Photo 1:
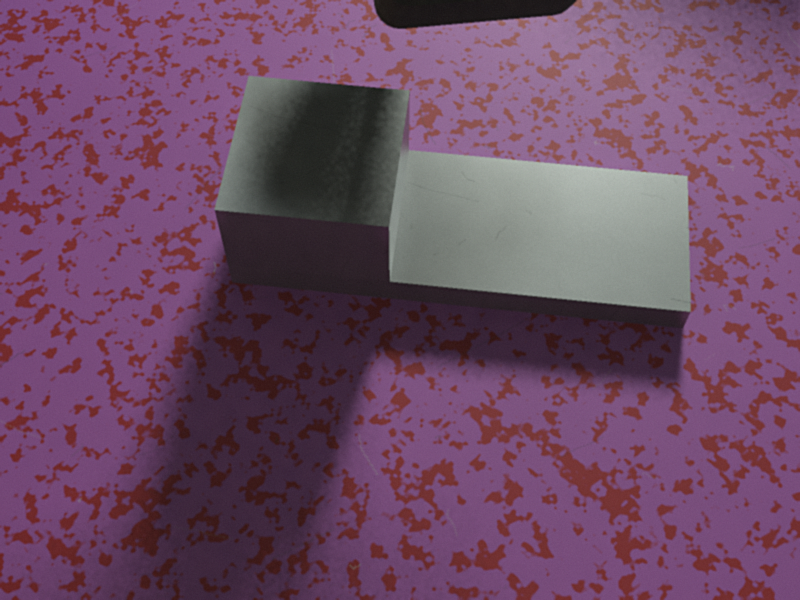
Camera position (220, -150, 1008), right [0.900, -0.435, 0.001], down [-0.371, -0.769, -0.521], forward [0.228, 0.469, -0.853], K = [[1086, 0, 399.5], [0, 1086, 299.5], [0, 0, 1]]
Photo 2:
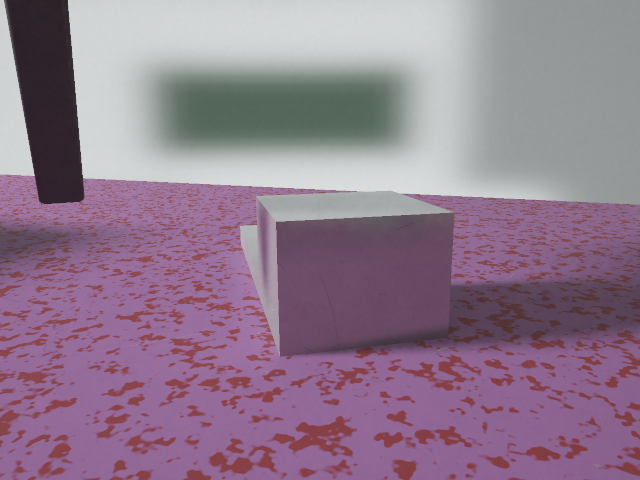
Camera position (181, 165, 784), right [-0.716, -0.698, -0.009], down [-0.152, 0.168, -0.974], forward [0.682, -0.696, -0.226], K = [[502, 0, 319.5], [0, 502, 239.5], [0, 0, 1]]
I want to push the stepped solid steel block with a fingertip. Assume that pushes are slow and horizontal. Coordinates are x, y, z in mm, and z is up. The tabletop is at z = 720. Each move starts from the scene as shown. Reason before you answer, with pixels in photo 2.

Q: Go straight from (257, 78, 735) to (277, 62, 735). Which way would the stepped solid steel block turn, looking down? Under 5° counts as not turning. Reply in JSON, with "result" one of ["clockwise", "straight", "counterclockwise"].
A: Center of mass: (327, 257)
Path: (348, 327) to (332, 293)
Looking along the push, its line passes 4 mm left of the center of mass.
That leaves almost no lever to turn it.
Answer: {"result": "straight"}

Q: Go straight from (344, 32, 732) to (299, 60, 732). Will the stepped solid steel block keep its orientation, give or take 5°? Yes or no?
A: Center of mass: (327, 257)
Path: (266, 246) to (286, 284)
Looking along the push, its line passes 19 mm right of the center of mass.
Pushing on the right turns it counterclockwise.
Answer: No

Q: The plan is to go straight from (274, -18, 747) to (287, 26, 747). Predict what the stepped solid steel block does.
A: Center of mass: (327, 257)
Path: (475, 215) to (381, 228)
Looking along the push, its line passes 17 mm left of the center of mass.
Pushing on the left turns it clockwise.
Answer: It slides, and turns clockwise by about 10° (seen from above).
